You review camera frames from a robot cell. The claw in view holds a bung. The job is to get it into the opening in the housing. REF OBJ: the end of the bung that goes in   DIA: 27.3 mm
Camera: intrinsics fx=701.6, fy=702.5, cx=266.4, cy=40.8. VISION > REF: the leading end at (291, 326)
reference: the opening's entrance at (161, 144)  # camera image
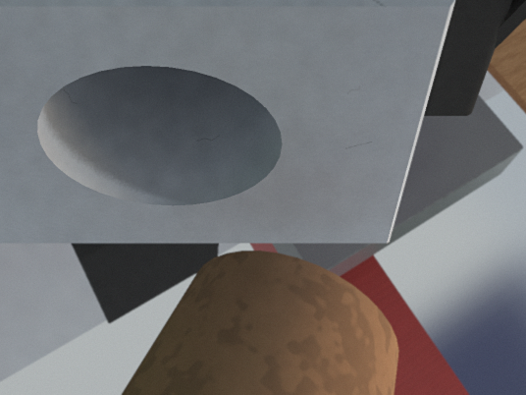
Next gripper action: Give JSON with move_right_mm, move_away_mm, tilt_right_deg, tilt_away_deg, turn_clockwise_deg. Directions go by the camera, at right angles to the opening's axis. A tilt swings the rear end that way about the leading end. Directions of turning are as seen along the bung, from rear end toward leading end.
{"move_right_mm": -15.4, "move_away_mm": -10.8, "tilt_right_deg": 20, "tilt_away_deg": 11, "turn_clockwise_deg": 0}
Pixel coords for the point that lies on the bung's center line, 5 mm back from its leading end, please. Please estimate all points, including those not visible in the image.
(276, 366)
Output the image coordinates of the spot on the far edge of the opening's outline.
(166, 205)
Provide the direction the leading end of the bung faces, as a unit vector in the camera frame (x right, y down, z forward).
[0.33, -0.54, 0.78]
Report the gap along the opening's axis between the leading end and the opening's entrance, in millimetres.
16.1 mm
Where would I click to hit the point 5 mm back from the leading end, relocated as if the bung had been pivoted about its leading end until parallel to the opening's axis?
(292, 373)
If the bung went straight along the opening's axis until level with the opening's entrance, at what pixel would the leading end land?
(288, 197)
